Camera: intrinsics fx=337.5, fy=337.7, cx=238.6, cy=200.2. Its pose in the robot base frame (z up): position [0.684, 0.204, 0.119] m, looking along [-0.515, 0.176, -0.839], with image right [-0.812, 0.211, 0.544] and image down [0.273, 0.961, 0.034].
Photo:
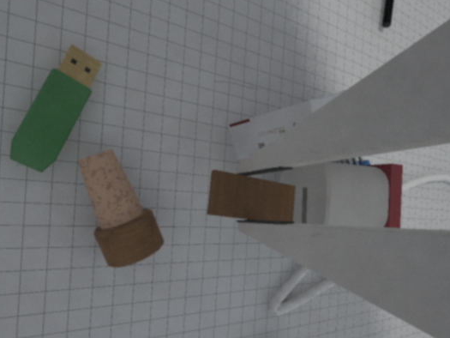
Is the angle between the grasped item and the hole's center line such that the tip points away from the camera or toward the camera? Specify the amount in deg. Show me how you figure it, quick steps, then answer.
If it were straight, the grasped item would be seen about 48° from end-on
It's seen about 48° from end-on
Its tail end leans 48 - 48 = 0°
Answer: 0 degrees

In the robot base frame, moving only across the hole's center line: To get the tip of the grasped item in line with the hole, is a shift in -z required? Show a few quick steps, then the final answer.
Move down in the image ≈ 0.1 mm, along [0.28, 0.96, 0.04]
Move away from the camera ≈ 6.2 mm, along [0.01, 0.04, -1.00]
z: 0.1 × 0.04 + 6.2 × -1.0 = -6.2 mm
Answer: Yes

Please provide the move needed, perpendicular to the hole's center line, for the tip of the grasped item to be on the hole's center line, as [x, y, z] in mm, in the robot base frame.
[0.1, 0.3, -6.2]

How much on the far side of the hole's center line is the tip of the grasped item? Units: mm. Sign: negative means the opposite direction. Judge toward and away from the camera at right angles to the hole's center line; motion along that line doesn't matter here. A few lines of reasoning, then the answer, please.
Tip at (292, 205), hole at (304, 205)
Gap along the axis ≈ 12.6 mm
Pushed straight in, it lands at (314, 205)
Its miss has a component of 10.3 px toward the camera
Scale that way ≈ 1.67 px/mm
Offset = 10.3 / 1.67 = 6.2 mm
Answer: -6.2

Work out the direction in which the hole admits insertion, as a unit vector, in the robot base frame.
[-0.96, 0.28, 0.00]

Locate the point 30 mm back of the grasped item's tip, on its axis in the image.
(229, 195)

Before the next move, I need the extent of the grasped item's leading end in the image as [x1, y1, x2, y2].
[288, 185, 296, 224]

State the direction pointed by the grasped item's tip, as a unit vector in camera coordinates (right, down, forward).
[0.83, 0.13, 0.54]

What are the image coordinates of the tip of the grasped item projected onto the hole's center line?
(282, 205)
